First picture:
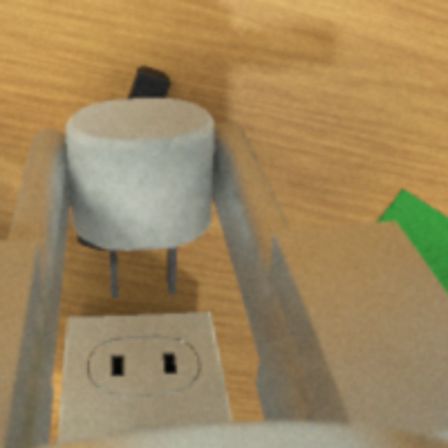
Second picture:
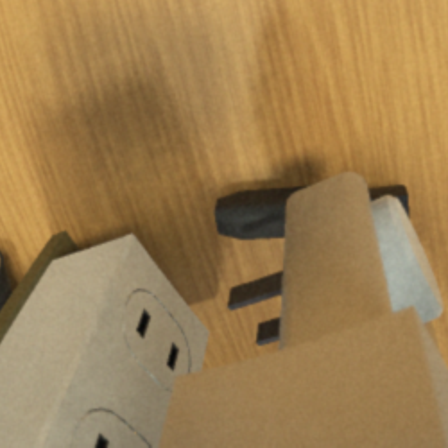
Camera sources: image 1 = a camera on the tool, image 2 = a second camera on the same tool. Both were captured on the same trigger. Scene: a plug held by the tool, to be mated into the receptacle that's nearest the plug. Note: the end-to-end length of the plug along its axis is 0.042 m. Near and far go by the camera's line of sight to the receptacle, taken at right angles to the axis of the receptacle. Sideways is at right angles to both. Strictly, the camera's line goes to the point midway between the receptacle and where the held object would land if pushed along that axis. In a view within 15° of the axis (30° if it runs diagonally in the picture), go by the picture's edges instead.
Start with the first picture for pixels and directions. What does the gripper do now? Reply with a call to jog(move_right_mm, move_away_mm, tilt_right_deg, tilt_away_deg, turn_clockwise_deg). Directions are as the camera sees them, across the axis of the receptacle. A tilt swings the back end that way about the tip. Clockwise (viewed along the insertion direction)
jog(0.0, 0.1, 0, 0, 0)
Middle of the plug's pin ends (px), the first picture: (143, 289)
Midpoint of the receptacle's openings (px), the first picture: (143, 364)
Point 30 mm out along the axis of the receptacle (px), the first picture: (143, 265)
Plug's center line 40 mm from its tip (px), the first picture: (139, 125)
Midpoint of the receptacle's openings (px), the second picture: (158, 340)
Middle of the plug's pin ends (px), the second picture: (243, 317)
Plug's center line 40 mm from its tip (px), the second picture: (413, 257)
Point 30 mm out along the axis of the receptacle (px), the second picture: (269, 309)
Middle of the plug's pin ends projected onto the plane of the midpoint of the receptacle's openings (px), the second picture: (158, 340)
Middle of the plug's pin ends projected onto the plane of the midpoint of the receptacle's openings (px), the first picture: (143, 364)
